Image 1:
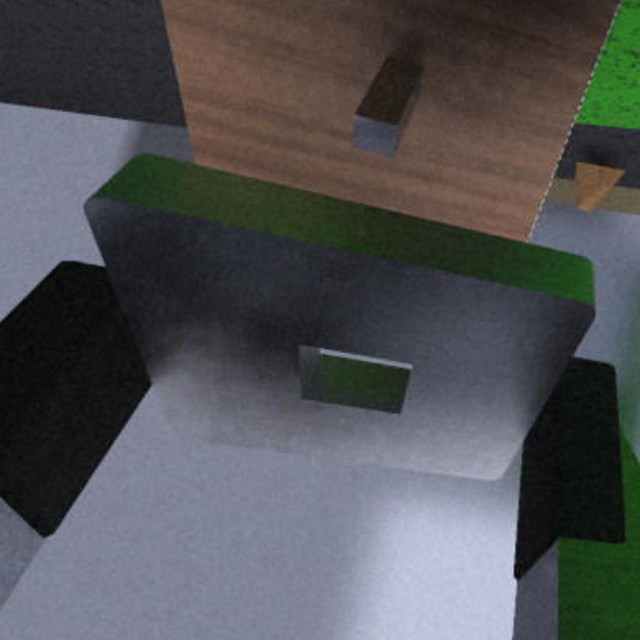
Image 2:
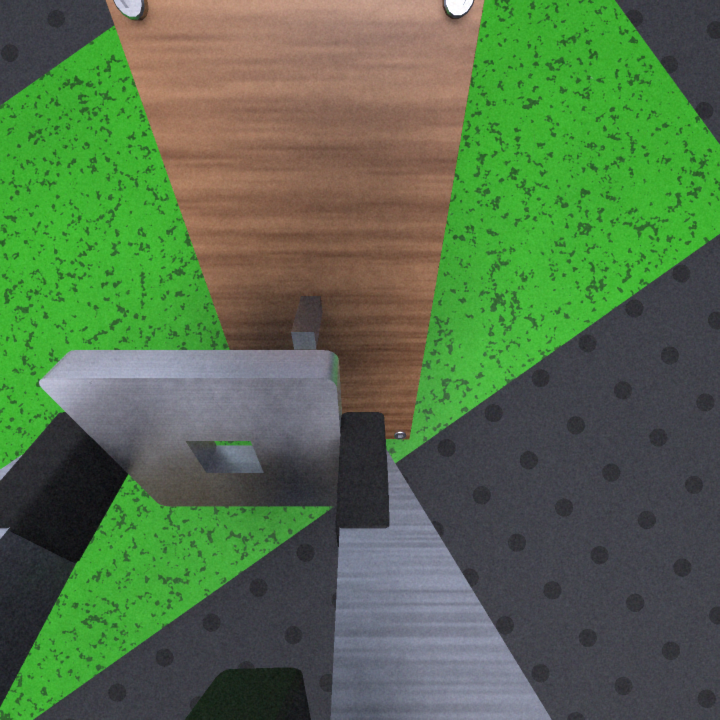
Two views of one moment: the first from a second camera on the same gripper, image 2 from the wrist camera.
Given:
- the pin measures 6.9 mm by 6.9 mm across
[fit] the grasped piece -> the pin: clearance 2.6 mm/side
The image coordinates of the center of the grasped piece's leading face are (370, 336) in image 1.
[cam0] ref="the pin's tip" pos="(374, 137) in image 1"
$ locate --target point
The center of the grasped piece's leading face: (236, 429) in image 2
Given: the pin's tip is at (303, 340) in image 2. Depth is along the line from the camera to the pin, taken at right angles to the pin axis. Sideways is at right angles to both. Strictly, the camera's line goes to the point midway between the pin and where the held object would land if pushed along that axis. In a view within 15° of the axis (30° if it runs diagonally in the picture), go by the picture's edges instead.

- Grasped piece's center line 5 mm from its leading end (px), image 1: (358, 370)
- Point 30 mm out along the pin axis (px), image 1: (309, 270)
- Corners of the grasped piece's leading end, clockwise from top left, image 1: (127, 145), (600, 258), (503, 440), (198, 394)
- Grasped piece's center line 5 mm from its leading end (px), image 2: (229, 450)
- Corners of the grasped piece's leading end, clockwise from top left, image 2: (62, 349), (338, 349), (346, 480), (172, 480)
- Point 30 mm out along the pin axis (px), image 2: (286, 419)
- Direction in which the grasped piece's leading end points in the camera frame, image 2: [0.00, -0.68, 0.73]
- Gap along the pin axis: 35.6 mm
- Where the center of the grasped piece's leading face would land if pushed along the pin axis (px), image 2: (271, 331)
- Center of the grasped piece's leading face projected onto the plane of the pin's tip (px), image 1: (427, 167)
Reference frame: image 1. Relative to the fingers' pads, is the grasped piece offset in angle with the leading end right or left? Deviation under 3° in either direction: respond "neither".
neither
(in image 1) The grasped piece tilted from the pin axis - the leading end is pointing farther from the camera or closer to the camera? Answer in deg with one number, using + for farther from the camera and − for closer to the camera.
+1
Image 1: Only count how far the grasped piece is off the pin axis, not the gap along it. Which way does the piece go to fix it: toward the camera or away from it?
Toward the camera, 1.8 mm.
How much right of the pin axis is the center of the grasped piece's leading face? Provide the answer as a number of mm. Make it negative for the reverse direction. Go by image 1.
+9.8
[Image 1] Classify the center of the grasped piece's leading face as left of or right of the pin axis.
Right
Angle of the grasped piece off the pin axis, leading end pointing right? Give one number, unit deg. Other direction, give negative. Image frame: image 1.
0
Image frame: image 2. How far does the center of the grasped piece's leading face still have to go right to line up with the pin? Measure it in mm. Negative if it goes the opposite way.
+9.9
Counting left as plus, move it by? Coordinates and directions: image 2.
-9.9 mm
